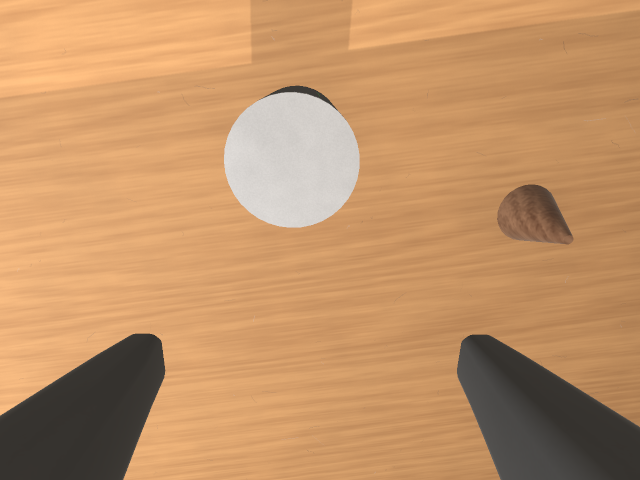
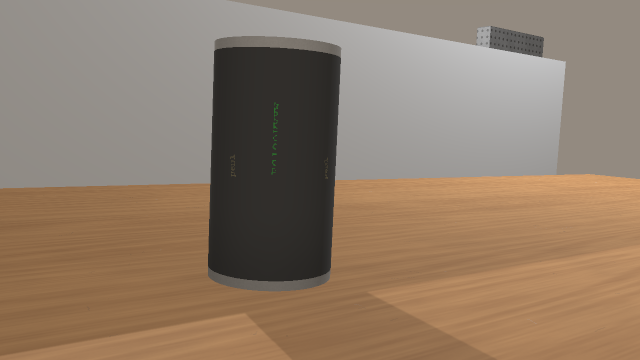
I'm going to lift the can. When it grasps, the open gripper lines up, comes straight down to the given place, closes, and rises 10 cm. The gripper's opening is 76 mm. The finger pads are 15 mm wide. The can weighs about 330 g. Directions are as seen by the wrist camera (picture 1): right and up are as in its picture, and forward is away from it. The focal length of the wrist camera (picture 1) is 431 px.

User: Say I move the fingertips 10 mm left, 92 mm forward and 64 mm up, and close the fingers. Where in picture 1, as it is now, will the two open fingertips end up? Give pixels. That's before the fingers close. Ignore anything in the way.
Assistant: (212, 166) and (374, 168)

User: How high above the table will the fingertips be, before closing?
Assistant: 130 mm

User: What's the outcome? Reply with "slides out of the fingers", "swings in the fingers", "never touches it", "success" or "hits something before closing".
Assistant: never touches it
